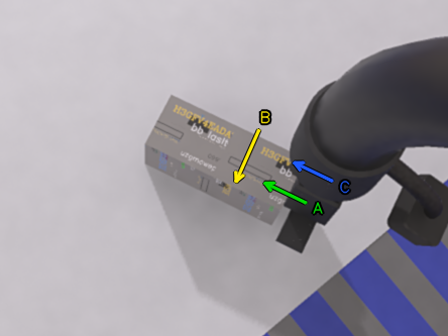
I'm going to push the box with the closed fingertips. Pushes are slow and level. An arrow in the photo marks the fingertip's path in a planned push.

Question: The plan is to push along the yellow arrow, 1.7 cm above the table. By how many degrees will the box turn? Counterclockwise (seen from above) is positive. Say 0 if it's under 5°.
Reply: -33
